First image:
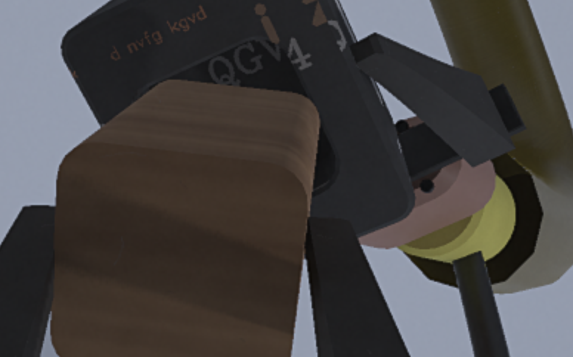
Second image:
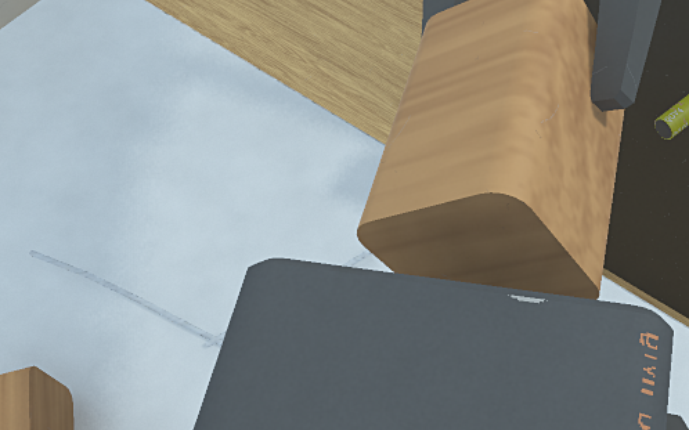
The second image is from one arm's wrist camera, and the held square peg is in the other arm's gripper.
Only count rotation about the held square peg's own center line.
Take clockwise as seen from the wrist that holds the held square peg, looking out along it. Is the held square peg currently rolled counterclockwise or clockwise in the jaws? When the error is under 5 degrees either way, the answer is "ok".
ok

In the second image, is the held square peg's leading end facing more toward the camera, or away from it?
toward
